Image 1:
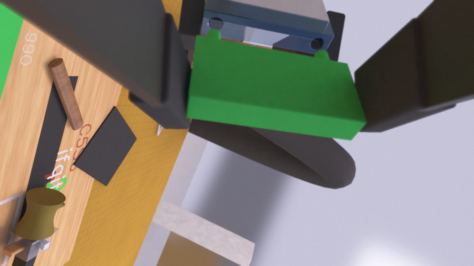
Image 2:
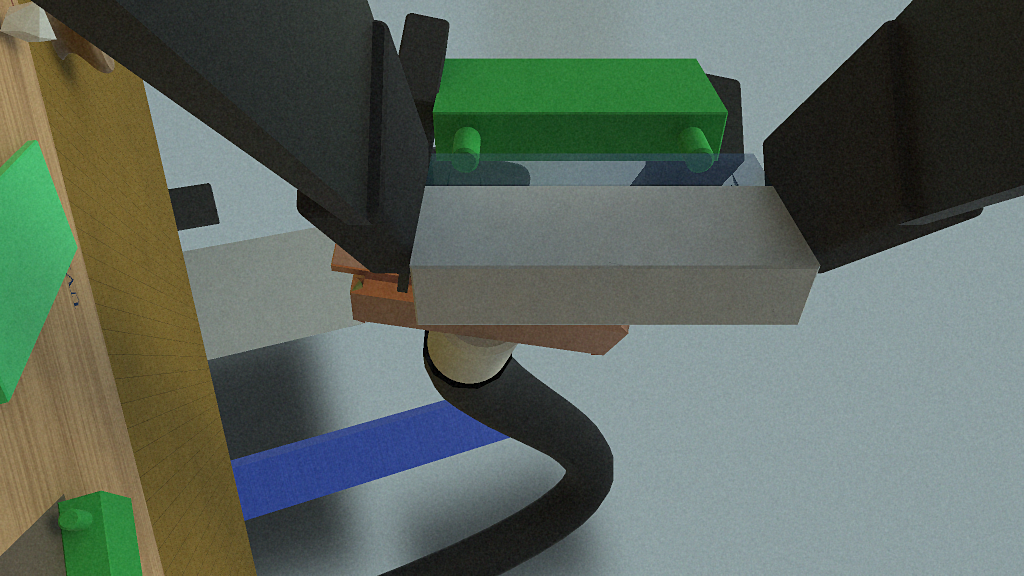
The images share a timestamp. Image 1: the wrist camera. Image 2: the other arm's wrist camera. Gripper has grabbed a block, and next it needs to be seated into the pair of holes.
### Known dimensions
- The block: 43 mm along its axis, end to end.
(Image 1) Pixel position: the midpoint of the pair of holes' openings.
(268, 34)

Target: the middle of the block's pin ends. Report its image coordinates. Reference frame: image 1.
(269, 44)

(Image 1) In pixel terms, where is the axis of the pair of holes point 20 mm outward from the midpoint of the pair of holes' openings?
(271, 63)

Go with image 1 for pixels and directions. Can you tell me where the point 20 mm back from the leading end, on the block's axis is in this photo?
(272, 75)

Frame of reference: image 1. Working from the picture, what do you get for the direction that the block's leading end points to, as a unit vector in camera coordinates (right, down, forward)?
[0.00, -0.79, 0.62]

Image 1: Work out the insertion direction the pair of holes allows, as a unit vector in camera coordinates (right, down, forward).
[0.00, -0.79, 0.61]

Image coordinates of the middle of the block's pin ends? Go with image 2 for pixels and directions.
(582, 161)

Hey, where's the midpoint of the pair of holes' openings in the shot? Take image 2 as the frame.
(590, 179)

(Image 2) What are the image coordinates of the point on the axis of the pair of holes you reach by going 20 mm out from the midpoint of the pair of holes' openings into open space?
(581, 132)

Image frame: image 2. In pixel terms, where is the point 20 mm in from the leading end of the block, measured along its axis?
(575, 119)

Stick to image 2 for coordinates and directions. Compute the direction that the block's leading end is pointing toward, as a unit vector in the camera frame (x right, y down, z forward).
[0.00, 0.63, -0.78]

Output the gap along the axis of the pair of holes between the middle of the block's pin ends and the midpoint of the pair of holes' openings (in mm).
9.3 mm

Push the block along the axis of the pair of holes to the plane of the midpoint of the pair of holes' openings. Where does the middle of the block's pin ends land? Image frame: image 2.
(586, 185)

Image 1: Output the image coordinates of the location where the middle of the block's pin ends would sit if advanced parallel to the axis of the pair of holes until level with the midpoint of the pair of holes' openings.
(267, 32)

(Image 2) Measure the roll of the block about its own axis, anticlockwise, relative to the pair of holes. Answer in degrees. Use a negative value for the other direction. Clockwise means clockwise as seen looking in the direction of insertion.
0

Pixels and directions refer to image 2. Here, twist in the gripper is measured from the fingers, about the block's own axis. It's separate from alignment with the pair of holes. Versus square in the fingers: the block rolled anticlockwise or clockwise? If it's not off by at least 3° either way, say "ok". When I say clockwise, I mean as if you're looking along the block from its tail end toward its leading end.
Clockwise

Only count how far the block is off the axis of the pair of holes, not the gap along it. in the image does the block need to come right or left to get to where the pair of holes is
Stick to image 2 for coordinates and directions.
right

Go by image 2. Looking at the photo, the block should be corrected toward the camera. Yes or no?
Yes

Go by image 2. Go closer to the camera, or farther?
Closer.

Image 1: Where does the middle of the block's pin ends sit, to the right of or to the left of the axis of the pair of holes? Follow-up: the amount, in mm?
Left, 0.1 mm
